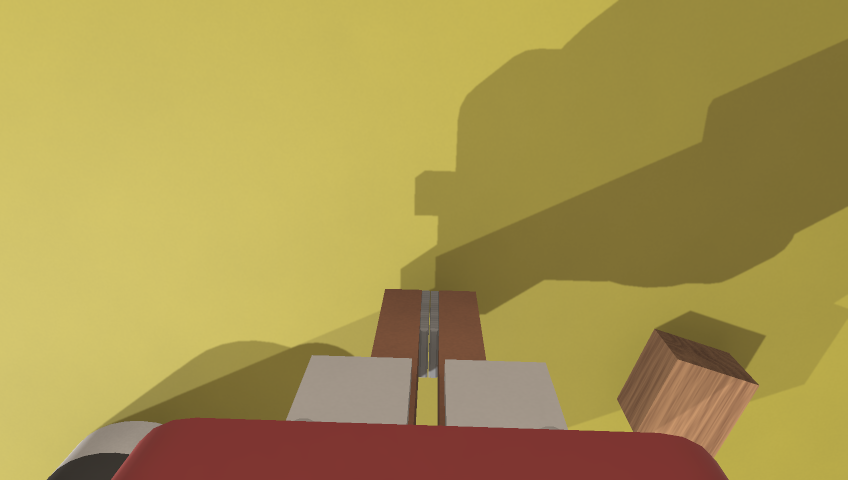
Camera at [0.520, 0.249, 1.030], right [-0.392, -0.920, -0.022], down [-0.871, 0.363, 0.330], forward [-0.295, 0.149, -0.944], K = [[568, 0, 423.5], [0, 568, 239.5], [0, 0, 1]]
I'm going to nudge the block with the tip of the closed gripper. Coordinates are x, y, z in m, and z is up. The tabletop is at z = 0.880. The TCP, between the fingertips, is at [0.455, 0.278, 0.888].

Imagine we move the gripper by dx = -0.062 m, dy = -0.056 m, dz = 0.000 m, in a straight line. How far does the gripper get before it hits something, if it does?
About 0.052 m
